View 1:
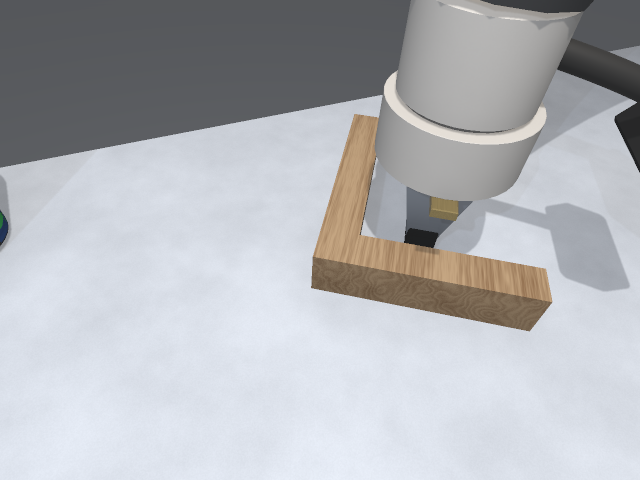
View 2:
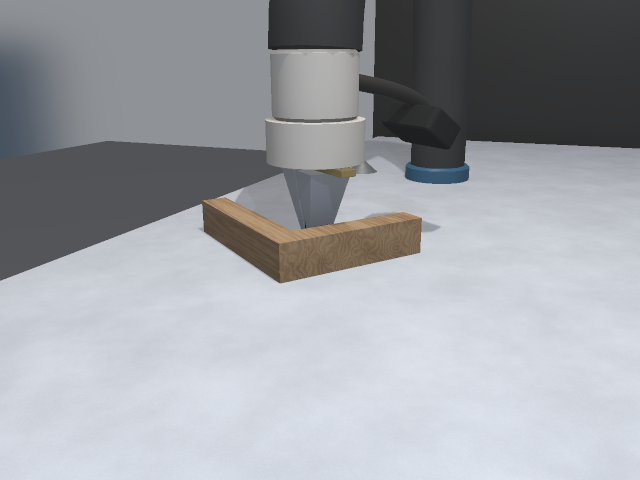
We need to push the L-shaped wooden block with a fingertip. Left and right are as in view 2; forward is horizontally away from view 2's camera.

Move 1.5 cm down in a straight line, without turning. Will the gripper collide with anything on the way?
Yes.
